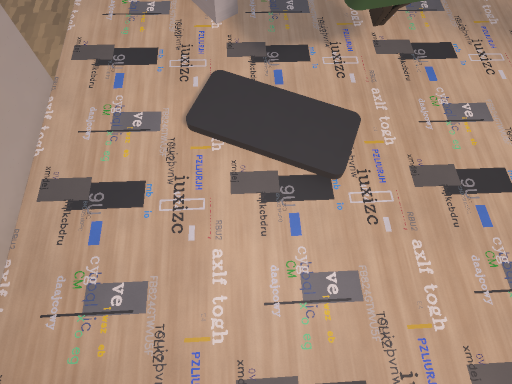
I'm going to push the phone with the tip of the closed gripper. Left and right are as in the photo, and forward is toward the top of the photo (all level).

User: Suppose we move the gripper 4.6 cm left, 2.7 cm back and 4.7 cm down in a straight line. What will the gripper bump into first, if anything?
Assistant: Nothing
